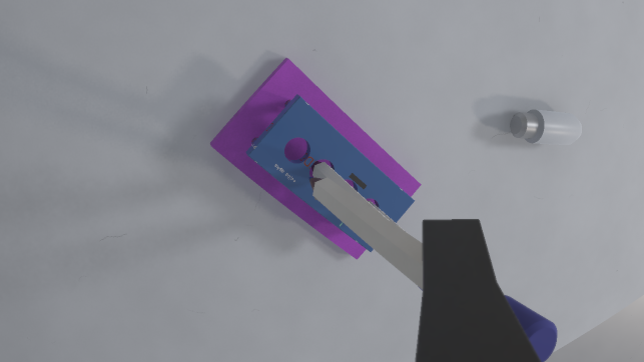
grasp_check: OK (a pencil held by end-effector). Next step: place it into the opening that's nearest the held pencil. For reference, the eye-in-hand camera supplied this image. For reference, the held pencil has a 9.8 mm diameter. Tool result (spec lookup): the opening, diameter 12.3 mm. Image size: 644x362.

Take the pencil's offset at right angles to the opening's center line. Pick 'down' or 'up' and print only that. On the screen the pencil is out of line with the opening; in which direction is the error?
down
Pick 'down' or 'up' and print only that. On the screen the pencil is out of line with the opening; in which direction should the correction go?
up
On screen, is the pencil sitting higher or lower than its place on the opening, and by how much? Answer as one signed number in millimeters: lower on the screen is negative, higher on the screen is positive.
-2 mm
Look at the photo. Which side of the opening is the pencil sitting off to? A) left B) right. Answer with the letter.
A
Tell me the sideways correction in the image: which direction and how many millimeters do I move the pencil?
Right, 3 mm
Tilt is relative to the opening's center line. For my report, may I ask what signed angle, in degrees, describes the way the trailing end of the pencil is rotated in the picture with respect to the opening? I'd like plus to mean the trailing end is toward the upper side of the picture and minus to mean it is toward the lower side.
+6°
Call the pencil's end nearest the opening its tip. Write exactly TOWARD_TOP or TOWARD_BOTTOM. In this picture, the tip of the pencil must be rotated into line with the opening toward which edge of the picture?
TOWARD_TOP
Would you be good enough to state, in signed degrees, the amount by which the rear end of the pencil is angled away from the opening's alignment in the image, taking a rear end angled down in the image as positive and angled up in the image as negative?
-6°
